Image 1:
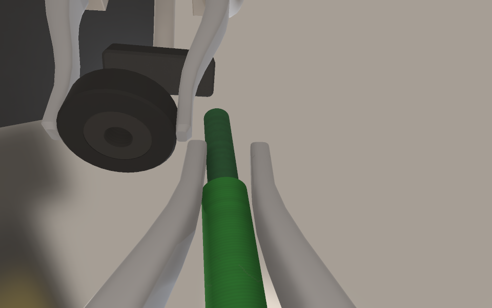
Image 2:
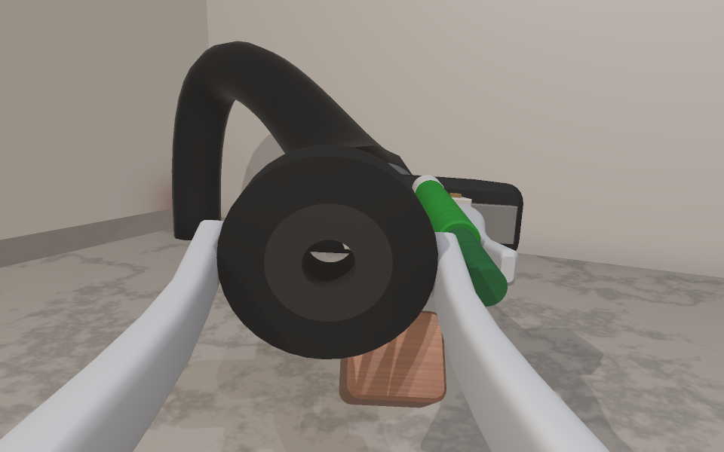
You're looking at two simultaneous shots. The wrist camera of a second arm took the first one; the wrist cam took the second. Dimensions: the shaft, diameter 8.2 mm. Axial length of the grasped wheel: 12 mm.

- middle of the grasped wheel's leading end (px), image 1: (118,137)
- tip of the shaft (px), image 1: (216,118)
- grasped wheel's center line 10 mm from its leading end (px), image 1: (124,117)
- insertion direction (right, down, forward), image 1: [0.14, 0.67, -0.73]
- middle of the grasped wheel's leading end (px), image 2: (330,240)
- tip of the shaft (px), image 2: (487,287)
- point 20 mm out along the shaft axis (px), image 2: (517,336)
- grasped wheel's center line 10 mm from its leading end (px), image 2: (329,260)
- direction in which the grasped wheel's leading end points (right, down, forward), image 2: [-0.06, -0.32, 0.95]
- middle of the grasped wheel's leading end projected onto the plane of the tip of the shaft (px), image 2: (330,237)
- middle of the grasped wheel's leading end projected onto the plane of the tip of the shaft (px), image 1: (117,140)

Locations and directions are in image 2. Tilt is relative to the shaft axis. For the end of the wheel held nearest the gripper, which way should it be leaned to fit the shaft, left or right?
left

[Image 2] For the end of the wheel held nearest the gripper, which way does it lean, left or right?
right

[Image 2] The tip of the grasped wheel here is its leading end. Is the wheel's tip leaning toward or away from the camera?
It's leaning toward the camera.

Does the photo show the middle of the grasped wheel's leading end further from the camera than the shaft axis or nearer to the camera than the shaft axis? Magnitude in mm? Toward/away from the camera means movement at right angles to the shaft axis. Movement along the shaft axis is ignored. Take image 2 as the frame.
nearer, 18.1 mm

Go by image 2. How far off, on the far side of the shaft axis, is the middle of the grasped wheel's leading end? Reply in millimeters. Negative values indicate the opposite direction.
-18.1
